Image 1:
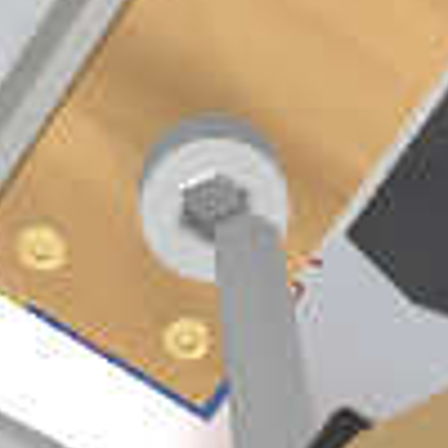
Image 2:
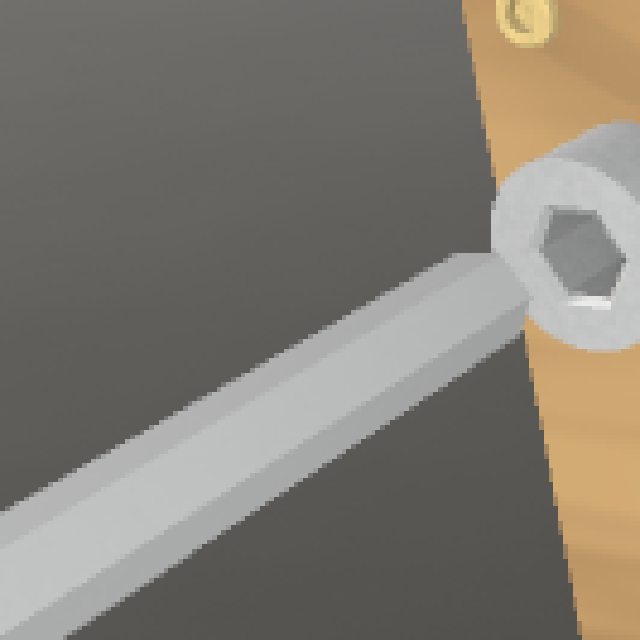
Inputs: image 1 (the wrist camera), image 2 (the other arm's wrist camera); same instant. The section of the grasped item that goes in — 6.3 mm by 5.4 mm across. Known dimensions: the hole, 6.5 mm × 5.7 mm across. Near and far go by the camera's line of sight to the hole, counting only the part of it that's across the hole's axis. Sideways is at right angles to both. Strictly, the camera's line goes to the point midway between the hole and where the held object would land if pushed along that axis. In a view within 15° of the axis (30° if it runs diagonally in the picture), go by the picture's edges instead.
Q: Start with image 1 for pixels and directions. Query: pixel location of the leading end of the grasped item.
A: [246, 242]
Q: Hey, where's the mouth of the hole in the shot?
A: [214, 210]
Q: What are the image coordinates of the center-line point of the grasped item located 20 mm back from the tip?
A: [257, 318]
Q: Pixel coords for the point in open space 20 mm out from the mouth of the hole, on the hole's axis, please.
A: [222, 281]
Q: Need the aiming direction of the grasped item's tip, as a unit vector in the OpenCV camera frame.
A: [-0.02, -0.35, 0.94]
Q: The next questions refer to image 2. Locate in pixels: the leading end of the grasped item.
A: [493, 291]
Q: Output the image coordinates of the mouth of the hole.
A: [577, 257]
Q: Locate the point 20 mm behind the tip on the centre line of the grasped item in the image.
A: [288, 418]
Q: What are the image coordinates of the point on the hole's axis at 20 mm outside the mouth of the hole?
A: [393, 374]
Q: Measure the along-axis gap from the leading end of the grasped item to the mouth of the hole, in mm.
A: 6
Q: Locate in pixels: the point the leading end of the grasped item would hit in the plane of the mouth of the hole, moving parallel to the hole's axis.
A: [542, 261]
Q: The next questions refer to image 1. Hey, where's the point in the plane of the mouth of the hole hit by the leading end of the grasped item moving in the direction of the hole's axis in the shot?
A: [243, 222]
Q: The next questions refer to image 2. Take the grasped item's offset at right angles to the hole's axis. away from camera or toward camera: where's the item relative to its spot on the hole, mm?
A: away from camera, 3 mm
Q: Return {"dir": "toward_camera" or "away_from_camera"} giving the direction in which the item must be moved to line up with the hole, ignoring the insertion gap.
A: {"dir": "toward_camera"}
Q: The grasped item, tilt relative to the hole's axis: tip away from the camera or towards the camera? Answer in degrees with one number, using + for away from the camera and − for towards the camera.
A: 0
